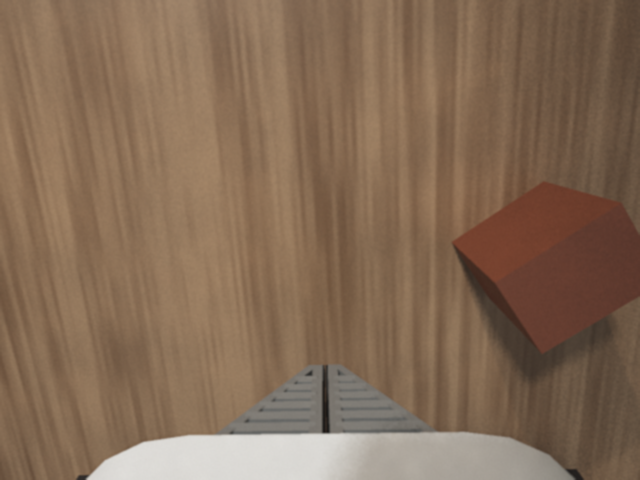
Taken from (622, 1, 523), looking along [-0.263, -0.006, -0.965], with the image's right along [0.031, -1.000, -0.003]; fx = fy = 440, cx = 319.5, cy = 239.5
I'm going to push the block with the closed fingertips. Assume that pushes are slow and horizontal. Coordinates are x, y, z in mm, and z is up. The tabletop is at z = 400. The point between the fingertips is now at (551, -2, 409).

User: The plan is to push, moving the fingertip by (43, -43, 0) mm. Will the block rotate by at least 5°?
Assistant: Yes
